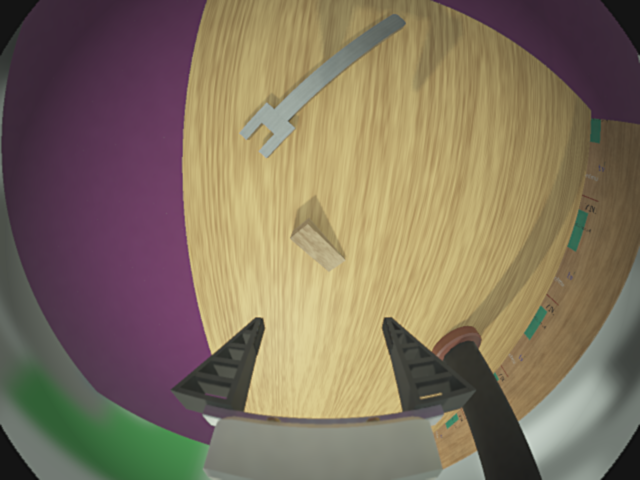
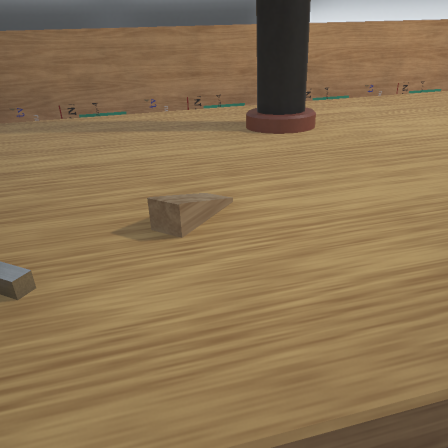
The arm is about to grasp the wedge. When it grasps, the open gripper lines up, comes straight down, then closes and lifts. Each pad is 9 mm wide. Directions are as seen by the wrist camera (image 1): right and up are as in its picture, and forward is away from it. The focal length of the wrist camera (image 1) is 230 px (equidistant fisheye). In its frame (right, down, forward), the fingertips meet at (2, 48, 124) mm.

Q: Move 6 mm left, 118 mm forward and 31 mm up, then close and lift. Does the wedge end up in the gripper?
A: No.

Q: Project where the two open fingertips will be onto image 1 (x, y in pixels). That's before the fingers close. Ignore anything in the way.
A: (284, 256) and (348, 255)
